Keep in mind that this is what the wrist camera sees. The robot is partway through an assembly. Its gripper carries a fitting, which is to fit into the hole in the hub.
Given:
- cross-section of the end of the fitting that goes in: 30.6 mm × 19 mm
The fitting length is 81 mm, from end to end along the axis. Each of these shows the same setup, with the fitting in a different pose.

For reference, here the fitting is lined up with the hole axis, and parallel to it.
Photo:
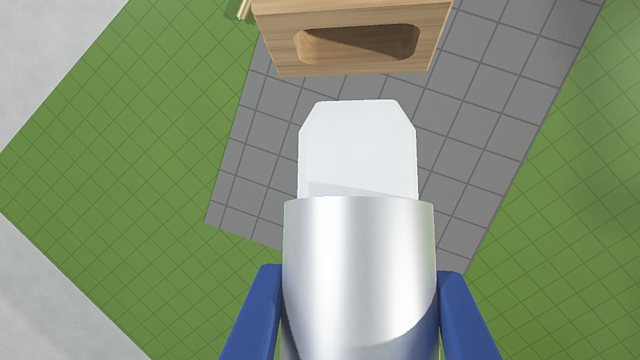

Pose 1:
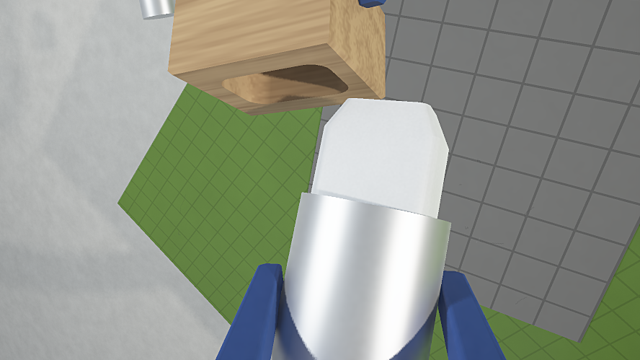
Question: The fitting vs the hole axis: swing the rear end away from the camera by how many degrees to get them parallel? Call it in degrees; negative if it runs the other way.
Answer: -5

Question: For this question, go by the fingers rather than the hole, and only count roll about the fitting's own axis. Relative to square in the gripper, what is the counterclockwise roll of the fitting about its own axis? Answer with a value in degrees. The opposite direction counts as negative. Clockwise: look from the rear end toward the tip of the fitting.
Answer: 19

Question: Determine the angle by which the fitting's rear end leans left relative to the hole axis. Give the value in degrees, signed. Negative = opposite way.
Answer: 10
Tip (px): [391, 107]
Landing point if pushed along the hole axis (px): [391, 79]

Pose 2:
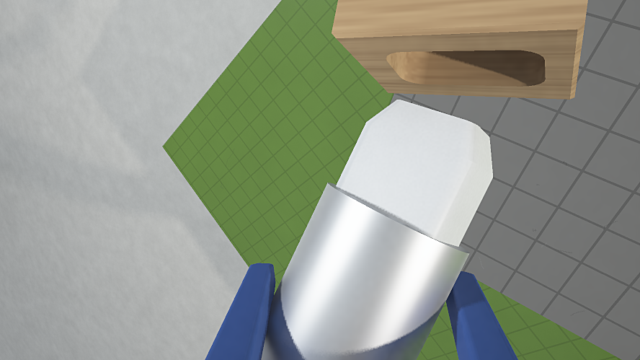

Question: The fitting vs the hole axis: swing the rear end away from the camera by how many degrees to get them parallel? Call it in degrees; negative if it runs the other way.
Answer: -4

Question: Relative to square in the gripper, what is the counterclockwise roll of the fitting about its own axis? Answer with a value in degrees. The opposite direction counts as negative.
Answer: 32

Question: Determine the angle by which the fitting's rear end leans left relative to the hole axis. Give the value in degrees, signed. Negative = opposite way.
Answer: 16
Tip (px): [441, 118]
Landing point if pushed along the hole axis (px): [449, 72]
